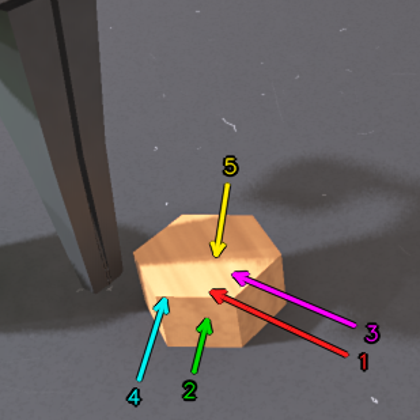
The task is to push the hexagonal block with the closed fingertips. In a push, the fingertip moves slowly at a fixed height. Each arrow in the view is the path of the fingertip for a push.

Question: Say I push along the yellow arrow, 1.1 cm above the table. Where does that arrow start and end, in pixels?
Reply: From [227, 184] to [216, 254]

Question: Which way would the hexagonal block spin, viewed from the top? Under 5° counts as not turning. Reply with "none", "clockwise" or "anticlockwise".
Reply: none
